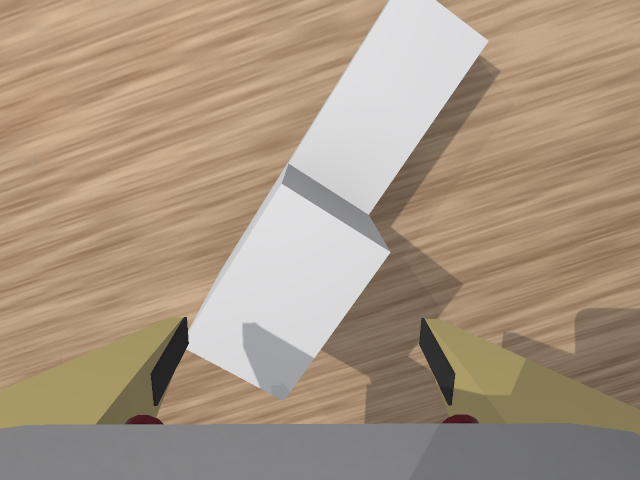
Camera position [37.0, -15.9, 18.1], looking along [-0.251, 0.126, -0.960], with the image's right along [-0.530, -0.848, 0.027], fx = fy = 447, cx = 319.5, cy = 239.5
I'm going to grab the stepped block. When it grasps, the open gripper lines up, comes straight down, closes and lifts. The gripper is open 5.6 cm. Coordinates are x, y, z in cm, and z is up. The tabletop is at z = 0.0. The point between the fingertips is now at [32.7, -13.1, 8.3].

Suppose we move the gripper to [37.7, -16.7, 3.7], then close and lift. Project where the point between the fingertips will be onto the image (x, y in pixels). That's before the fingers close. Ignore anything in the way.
[317, 72]

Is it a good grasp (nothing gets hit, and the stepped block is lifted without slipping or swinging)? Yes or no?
No
